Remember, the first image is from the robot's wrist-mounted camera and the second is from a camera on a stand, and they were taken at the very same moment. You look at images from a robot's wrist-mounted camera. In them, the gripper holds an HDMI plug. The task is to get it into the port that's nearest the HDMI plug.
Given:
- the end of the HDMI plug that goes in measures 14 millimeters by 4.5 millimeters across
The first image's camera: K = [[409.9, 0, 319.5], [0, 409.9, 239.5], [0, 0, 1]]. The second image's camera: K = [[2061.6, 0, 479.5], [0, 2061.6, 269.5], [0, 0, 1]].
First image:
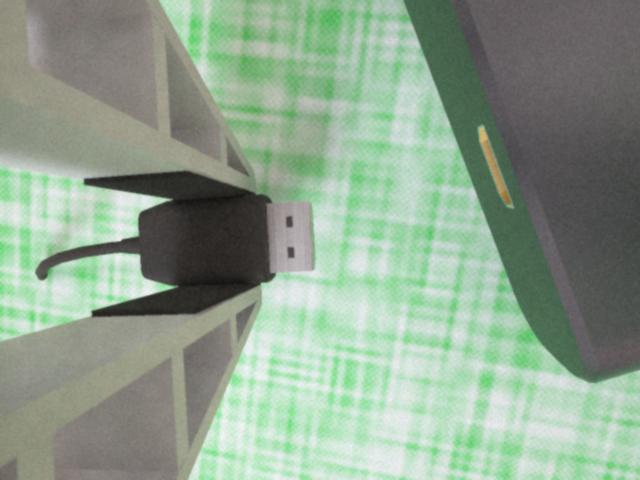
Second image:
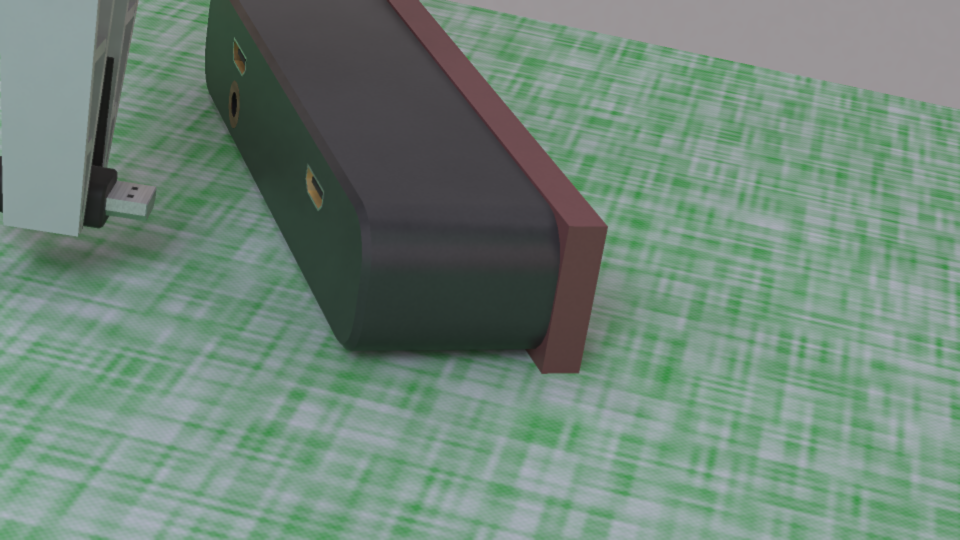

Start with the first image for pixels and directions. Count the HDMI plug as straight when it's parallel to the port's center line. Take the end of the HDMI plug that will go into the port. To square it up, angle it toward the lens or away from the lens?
Toward the lens

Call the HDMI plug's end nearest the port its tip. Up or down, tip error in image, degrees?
Down 18.6°

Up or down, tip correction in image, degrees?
Up 18.6°

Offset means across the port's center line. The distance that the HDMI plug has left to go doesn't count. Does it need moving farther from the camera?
No.

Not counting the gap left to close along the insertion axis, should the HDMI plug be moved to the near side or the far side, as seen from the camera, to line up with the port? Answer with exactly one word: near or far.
near

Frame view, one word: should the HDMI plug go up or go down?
down

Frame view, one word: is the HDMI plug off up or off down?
up

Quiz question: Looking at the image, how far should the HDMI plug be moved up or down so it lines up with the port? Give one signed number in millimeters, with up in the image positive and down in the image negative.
-0.7 mm
